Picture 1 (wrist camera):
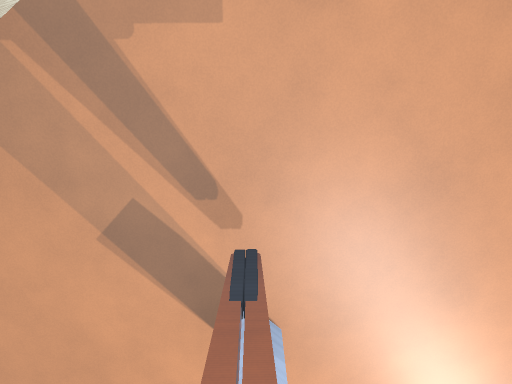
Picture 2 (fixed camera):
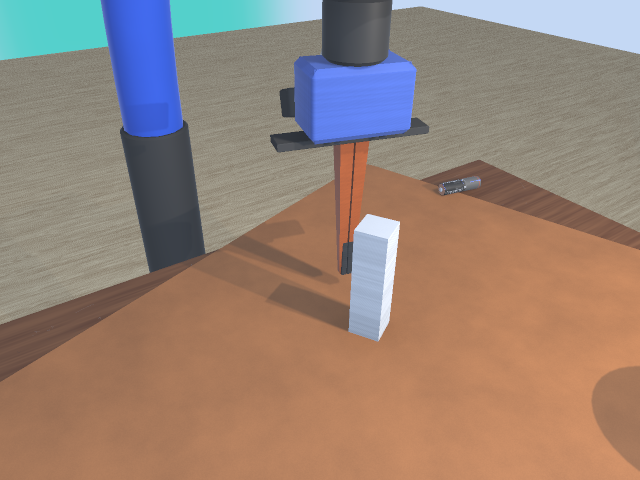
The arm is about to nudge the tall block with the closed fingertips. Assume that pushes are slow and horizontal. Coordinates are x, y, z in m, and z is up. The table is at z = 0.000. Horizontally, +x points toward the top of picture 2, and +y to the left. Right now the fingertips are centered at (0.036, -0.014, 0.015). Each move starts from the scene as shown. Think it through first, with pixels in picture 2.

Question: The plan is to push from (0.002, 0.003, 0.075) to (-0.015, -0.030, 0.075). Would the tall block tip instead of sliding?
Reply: Center of mass: (372, 279)
Path: (327, 234) to (374, 248)
The push is 0.075 m up, and the edge of the base is 0.012 m past the center of mass.
Tipping takes table friction over about 0.2, and most tables have more.
Answer: Yes

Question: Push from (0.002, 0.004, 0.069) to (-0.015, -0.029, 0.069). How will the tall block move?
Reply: Center of mass: (372, 279)
Path: (325, 242) to (372, 254)
The push is 0.069 m up, and the edge of the base is 0.012 m past the center of mass.
Tipping takes table friction over about 0.2, and most tables have more.
Answer: It starts to tip over.
